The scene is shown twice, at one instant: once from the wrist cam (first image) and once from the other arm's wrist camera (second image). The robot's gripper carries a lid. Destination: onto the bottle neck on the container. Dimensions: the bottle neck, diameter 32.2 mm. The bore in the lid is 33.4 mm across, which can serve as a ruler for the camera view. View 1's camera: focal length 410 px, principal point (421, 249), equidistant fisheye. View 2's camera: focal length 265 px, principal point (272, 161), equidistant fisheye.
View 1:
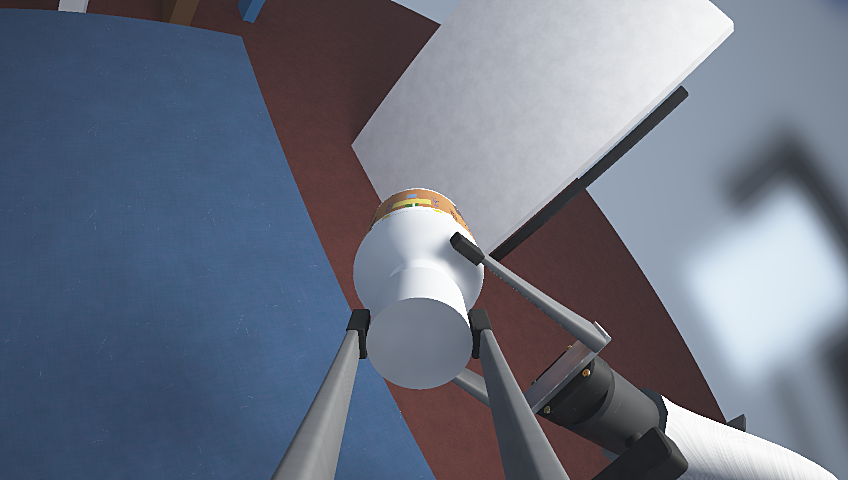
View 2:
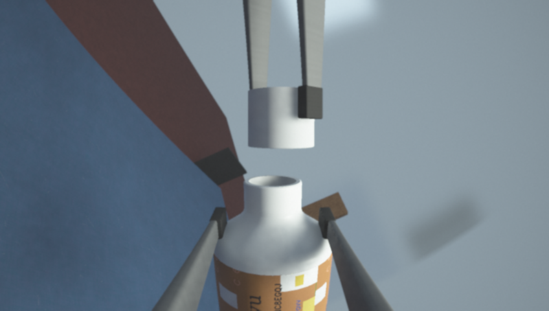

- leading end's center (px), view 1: (419, 309)
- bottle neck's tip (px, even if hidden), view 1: (419, 303)
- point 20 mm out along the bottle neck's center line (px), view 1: (419, 323)
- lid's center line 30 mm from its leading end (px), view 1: (419, 345)
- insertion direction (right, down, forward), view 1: [-0.02, -0.29, 0.96]
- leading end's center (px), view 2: (280, 145)
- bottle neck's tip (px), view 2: (272, 180)
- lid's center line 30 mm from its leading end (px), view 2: (280, 92)
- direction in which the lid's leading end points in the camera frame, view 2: [0.00, 0.99, 0.13]
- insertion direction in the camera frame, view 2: [0.00, 0.99, 0.15]
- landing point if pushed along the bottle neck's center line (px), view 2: (280, 179)
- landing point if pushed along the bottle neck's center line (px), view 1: (418, 291)
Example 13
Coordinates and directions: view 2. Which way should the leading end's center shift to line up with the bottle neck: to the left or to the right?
left
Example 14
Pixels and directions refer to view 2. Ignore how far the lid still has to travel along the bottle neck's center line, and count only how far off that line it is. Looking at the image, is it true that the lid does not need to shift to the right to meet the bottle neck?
Yes
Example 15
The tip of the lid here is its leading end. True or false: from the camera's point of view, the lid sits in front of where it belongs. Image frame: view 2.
False
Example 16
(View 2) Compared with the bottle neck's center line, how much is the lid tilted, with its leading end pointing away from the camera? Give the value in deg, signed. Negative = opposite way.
-1
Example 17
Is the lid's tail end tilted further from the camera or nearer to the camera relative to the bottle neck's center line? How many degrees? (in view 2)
further, 1°
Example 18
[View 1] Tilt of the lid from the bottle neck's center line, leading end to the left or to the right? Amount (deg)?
right, 1°
